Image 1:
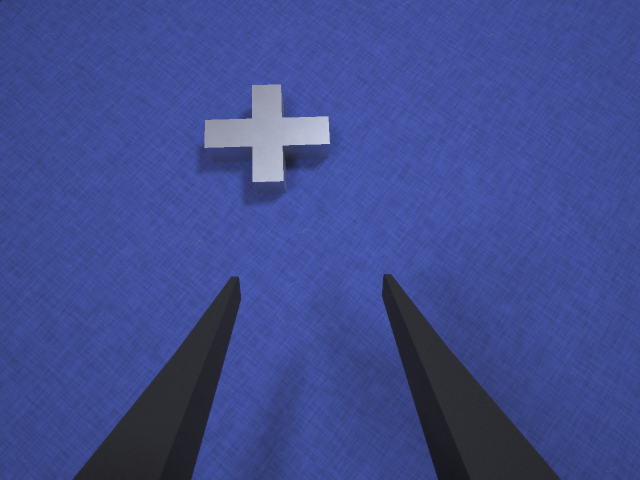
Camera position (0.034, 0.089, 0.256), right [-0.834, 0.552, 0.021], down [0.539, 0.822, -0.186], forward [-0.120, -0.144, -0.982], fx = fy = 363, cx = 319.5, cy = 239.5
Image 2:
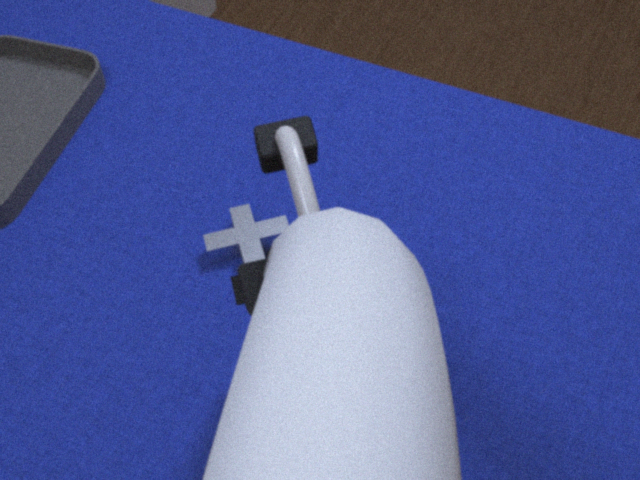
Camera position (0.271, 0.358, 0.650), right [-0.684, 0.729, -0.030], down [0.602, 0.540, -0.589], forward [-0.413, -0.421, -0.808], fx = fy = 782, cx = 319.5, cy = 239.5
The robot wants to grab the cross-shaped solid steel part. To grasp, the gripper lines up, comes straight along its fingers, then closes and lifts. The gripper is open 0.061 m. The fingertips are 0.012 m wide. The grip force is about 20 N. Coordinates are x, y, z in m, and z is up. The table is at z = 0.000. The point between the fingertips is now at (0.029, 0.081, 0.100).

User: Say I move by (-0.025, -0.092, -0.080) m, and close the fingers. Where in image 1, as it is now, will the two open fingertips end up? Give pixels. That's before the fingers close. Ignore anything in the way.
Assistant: (223, 160) and (312, 160)

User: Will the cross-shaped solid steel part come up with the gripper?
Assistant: Yes.

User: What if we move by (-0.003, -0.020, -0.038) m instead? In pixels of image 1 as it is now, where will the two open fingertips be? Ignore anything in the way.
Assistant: (239, 257) and (352, 255)

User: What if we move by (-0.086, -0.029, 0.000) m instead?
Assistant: (365, 132) and (494, 131)

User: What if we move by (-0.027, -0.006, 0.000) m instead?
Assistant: (285, 240) and (424, 238)

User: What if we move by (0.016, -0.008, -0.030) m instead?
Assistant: (216, 294) and (336, 292)
